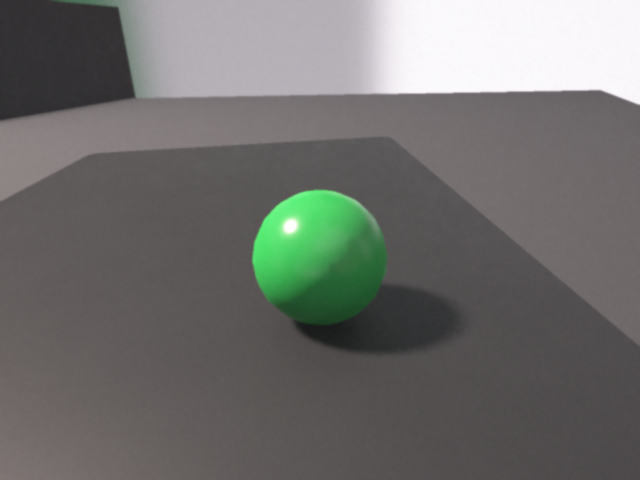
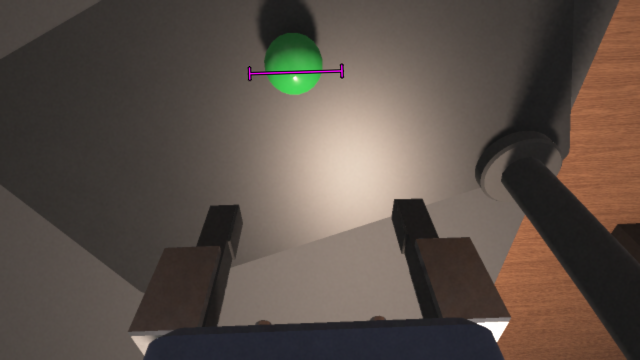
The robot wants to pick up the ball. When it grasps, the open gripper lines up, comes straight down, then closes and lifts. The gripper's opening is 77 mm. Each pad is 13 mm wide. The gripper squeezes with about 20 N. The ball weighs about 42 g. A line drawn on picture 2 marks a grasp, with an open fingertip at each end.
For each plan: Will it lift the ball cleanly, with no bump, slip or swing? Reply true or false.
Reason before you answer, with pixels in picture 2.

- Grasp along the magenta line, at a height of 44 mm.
Open fingertips: [249, 73] and [341, 70]
Way in: clear.
The fingers overlap it by 7 mm from their tips.
They meet a corner or a slope.
That's too steep for friction to hold.
Answer: false
